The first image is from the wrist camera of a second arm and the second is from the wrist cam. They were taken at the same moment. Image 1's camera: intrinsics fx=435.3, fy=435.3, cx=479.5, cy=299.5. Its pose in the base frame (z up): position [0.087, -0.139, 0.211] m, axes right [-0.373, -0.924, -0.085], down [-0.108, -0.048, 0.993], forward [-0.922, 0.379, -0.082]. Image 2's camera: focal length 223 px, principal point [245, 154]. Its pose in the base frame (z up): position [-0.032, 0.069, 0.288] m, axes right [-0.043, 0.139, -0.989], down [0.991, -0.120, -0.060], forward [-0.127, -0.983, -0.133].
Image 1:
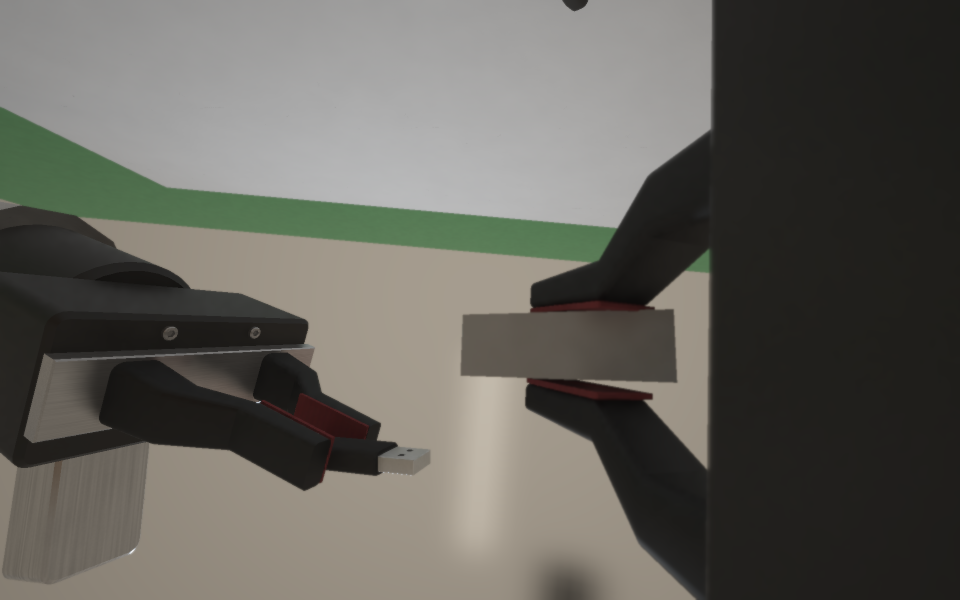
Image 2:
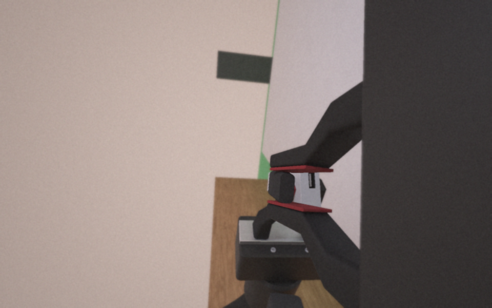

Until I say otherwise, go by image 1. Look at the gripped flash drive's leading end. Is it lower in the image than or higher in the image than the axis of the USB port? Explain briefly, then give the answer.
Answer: Tip at [422, 462], USB port at [494, 346]
Gap along the axis ≈ 21.8 mm
Pushed straight in, it lands at [490, 469]
Its miss has a component of 123.6 px down in the image
Scale that way ≈ 3.54 px/mm
Offset = 123.6 / 3.54 = 34.9 mm
=> Lower
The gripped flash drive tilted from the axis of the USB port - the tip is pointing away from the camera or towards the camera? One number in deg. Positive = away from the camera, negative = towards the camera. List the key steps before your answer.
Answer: Tip at [422, 462]
30 mm back along its center line: [338, 453]
If it were straight, that would be at [342, 452]
The difference has a component of 4.3 px towards the camera
At about 2.04 px/mm, that's 4.3 / 2.04 = 2.1 mm
Its tail end leans asin(2.1 / 30) = 4° that way, so its tip points away from the camera
=> 4
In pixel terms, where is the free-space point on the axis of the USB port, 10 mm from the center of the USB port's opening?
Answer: [463, 346]
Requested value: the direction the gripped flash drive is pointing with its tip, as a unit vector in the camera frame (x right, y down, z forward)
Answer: [0.95, -0.02, -0.31]
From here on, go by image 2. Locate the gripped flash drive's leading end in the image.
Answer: [271, 181]
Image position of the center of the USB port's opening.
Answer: [311, 180]
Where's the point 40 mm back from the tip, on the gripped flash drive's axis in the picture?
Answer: [285, 187]
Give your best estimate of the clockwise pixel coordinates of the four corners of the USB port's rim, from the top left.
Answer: [308, 171], [314, 171], [315, 188], [309, 188]
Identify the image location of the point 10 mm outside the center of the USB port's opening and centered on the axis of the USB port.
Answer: [316, 180]
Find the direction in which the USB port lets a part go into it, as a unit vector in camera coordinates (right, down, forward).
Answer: [-0.06, 0.12, 0.99]
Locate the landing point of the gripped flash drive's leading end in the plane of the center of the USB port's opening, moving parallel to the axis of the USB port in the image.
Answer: [266, 181]
